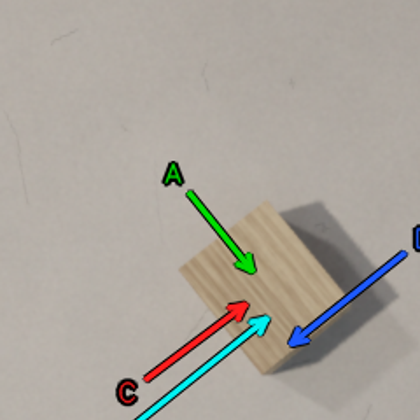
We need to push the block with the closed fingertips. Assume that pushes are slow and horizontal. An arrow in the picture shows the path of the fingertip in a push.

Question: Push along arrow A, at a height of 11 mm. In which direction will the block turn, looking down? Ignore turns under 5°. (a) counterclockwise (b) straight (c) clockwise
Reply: b
